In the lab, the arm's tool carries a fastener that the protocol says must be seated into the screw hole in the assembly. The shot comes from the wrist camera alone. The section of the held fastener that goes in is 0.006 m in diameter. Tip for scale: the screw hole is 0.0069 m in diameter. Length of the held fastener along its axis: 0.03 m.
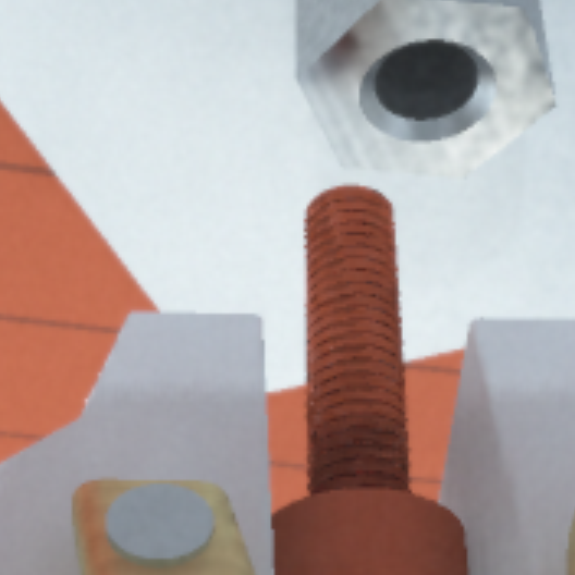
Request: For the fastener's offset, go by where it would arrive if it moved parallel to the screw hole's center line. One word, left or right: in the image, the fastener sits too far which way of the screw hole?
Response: left
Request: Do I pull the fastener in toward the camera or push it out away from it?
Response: Pull it in toward the camera, 2.9 mm.
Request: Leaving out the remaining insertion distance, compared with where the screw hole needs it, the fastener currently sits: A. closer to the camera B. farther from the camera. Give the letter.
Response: B
